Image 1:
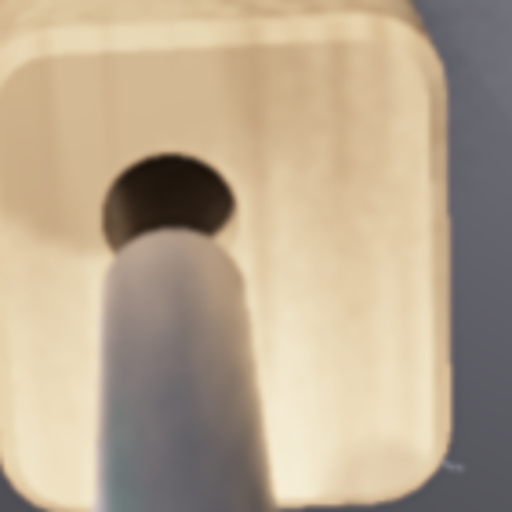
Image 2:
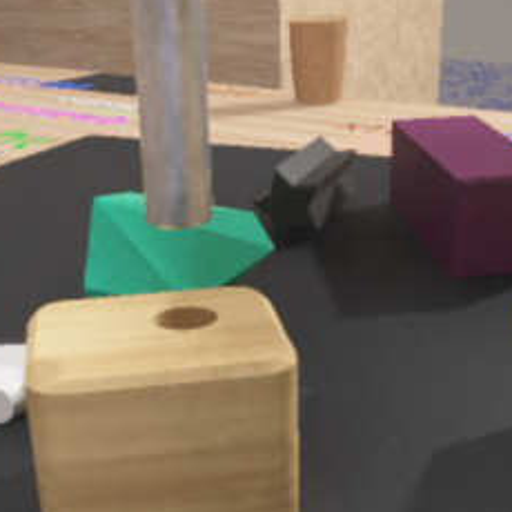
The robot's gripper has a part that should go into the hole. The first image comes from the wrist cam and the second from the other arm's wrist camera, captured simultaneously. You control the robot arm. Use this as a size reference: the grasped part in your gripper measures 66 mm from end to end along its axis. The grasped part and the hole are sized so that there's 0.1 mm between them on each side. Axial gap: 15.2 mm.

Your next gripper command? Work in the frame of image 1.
It's lined up and straight, so push it straight in.
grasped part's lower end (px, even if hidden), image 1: (173, 297)
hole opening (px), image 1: (170, 218)
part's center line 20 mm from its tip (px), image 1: (180, 427)
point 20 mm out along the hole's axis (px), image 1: (174, 326)
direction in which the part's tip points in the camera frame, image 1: [-0.01, -0.28, 0.96]
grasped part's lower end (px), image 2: (179, 220)
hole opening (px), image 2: (185, 318)
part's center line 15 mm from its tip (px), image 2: (173, 114)
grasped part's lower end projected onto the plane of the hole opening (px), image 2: (185, 318)
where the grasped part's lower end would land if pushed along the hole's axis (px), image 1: (170, 218)
